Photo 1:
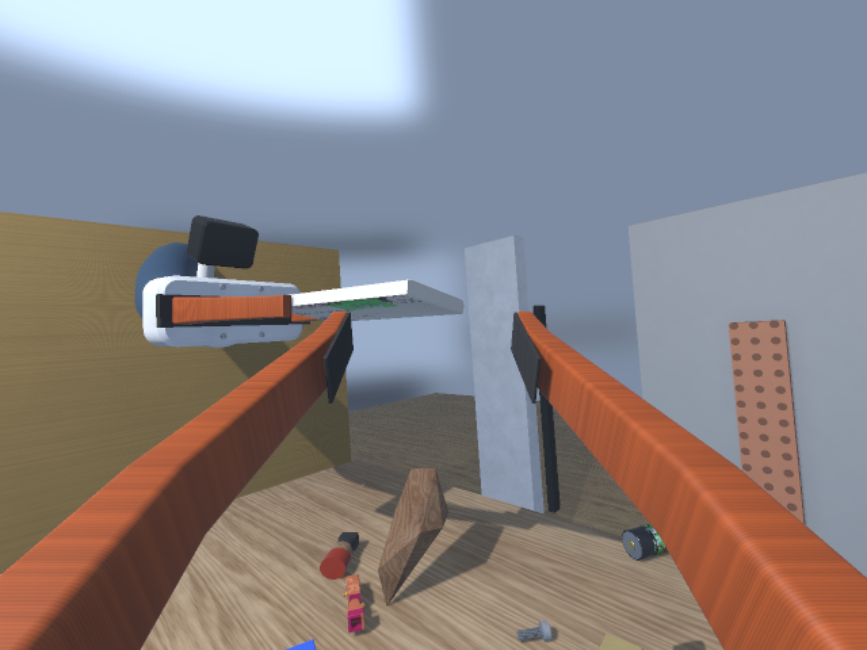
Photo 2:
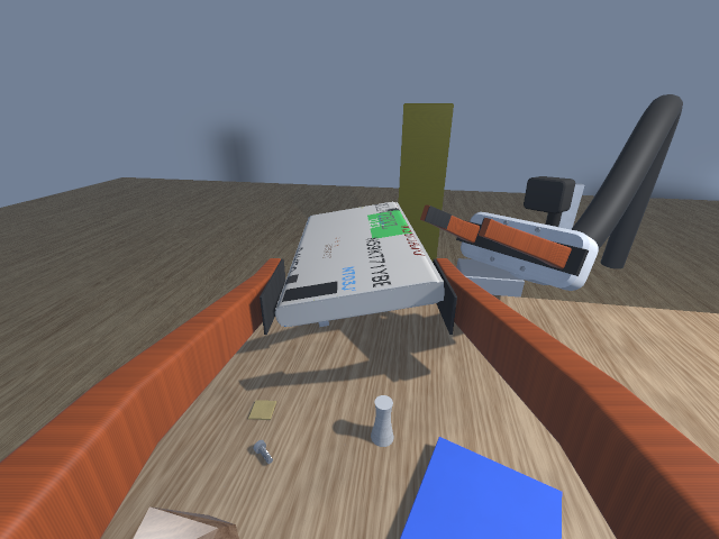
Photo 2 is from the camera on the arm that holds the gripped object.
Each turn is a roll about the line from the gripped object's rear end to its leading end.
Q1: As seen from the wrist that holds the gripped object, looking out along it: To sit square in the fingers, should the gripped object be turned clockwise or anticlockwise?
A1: Clockwise
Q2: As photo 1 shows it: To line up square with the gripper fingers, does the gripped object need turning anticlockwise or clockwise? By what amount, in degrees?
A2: Anticlockwise, 9°
